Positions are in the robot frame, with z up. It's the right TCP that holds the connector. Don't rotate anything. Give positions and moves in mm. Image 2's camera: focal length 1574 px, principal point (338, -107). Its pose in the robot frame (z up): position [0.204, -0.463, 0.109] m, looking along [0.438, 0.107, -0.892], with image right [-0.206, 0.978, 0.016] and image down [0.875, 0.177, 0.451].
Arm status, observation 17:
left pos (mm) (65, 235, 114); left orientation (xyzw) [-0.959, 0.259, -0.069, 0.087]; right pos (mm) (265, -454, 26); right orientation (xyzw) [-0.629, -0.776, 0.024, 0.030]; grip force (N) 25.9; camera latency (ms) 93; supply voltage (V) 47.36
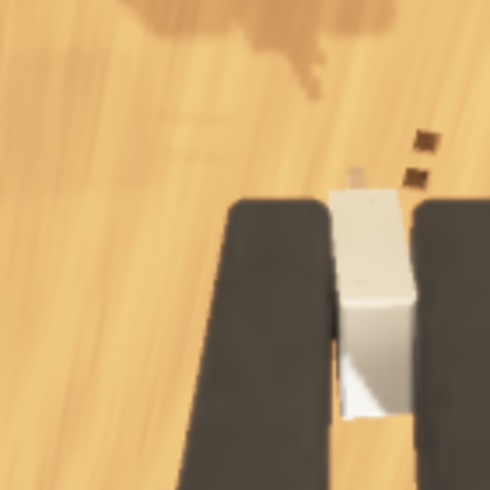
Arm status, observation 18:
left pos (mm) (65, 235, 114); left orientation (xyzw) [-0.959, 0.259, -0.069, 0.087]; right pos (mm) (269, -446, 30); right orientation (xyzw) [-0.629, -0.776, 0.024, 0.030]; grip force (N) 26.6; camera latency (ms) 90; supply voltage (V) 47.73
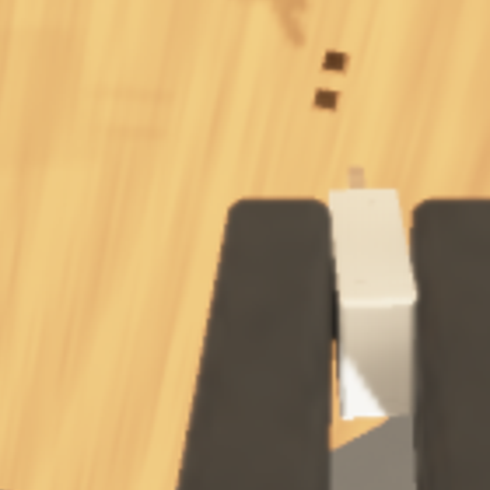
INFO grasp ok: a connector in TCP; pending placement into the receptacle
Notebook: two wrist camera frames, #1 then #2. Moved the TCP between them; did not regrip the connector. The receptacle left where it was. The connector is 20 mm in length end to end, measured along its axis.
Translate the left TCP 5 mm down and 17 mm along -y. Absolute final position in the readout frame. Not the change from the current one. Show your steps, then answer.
Now at (65, 235, 114)
Move by (0, -17, -5)
x: 65 + 0 = 65
y: 235 - 17 = 218
z: 114 - 5 = 109
So: (65, 218, 109)
